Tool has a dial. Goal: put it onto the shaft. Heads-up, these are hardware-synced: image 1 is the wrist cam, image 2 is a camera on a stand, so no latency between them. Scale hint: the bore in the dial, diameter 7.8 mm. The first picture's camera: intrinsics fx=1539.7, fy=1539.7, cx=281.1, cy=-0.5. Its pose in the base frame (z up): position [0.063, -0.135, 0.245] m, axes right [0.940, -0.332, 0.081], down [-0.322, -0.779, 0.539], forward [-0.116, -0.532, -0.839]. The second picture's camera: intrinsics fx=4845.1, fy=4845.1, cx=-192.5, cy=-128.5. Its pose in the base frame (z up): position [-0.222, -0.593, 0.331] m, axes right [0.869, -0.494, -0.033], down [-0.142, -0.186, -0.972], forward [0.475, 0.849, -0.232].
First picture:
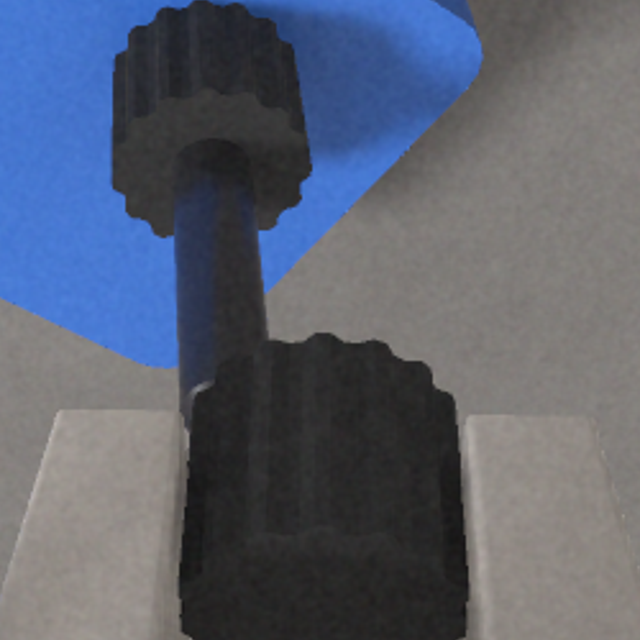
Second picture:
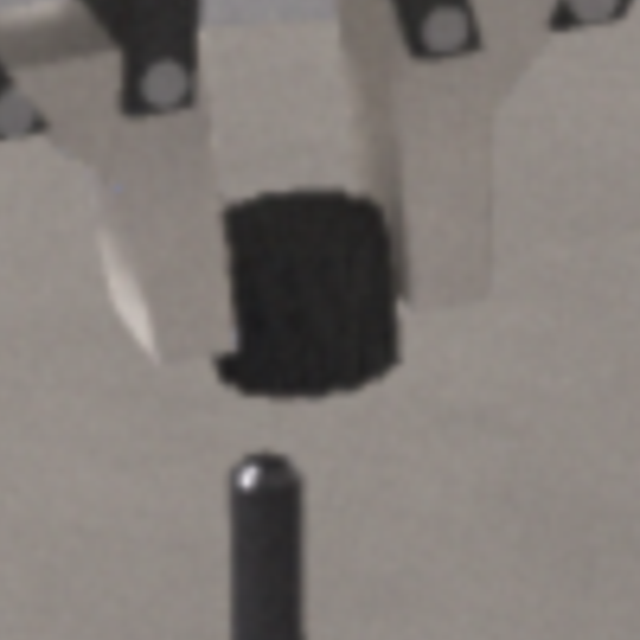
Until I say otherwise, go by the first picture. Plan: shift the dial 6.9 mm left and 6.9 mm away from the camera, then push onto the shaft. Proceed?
No. Tilt the dial's rear end 6° right and 2° towards the camera, pivoting on its leading end. Then make that move, and push it straight on.
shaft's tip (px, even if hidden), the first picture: (228, 424)
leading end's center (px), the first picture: (324, 424)
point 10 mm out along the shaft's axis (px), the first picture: (236, 533)
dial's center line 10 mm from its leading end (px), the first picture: (323, 548)
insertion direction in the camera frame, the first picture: [-0.08, -0.54, 0.84]
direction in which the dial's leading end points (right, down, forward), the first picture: [0.03, -0.58, 0.81]
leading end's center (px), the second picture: (308, 362)
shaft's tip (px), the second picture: (265, 460)
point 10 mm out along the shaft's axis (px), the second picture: (264, 364)
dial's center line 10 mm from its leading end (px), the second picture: (298, 269)
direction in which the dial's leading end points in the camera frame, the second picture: [0.13, 0.95, 0.29]
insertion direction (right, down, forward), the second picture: [0.03, 0.97, 0.23]
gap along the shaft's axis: 7.1 mm
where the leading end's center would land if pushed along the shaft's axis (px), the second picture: (308, 430)
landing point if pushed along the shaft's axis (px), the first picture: (314, 350)
